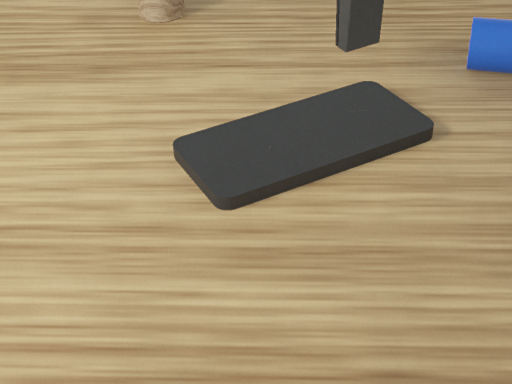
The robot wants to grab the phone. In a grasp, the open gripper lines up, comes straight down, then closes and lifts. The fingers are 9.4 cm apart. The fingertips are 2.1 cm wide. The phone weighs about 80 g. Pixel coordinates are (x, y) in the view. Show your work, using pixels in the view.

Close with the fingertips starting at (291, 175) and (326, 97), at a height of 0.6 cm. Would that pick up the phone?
Way in: a finger hits the phone at (273, 168).
Answer: No
